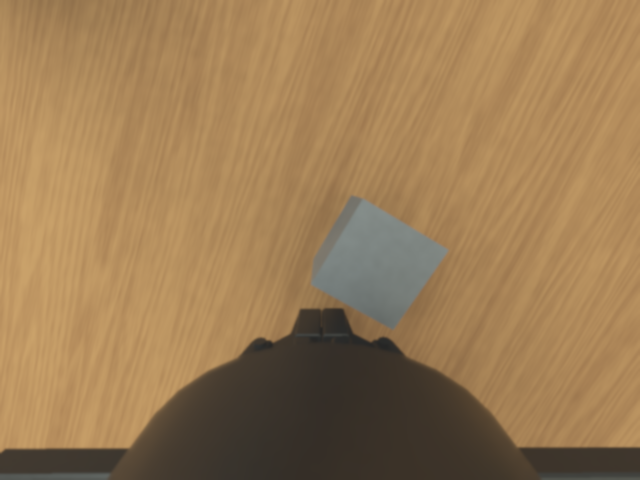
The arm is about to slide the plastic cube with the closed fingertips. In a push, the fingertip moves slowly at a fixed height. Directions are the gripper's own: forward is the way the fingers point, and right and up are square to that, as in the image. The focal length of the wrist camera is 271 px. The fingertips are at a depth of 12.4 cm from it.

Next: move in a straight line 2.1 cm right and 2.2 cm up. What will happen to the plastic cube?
It slides, and turns counterclockwise by about 30° (seen from above).

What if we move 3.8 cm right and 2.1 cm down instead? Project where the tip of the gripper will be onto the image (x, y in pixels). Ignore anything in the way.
(403, 361)

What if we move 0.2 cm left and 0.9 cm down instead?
(318, 338)
